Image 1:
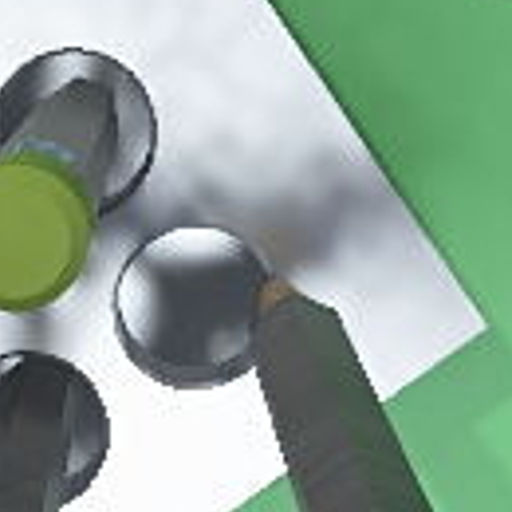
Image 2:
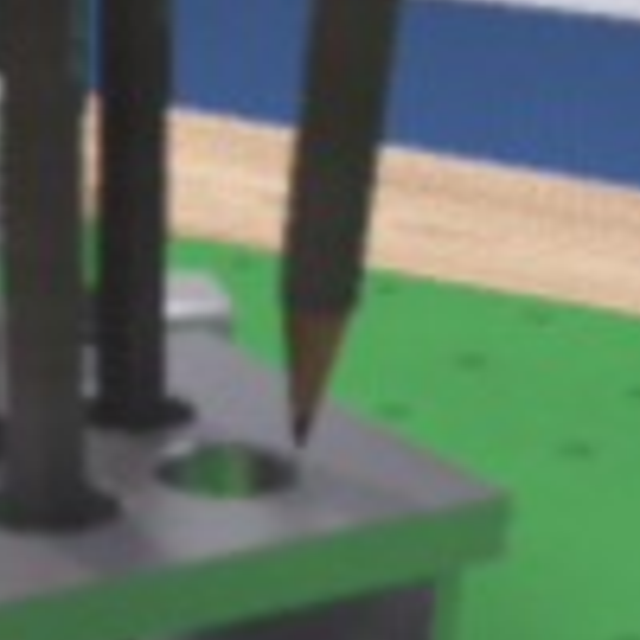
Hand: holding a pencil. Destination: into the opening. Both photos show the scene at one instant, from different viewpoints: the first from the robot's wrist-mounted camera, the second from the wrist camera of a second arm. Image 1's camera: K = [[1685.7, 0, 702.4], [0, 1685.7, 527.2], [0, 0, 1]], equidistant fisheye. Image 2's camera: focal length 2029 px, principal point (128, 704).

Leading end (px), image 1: (271, 278)
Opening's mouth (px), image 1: (196, 308)
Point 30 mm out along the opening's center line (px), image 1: (203, 392)
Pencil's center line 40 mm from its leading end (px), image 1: (344, 466)
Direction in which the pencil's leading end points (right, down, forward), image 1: [-0.35, -0.45, 0.82]
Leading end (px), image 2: (298, 447)
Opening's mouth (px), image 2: (226, 468)
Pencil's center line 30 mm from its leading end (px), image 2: (336, 146)
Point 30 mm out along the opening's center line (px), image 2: (237, 152)
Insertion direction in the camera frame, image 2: [-0.01, 0.88, 0.47]
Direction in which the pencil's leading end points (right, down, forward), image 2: [-0.06, 0.81, 0.58]
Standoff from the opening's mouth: 1 mm
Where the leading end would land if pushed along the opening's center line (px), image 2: (297, 461)
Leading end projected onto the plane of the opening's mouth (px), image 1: (270, 275)
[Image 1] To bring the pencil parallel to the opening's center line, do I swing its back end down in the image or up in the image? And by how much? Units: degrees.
Up, 7.9°
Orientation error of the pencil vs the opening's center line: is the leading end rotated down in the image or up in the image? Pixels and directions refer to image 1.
Up
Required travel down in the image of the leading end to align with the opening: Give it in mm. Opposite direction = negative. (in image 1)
2
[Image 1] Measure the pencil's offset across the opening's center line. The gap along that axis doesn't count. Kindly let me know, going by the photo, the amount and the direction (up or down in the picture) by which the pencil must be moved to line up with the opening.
Down, 2 mm
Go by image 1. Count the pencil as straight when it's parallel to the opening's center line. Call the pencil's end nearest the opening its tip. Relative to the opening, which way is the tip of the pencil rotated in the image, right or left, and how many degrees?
Left, 3.1 degrees
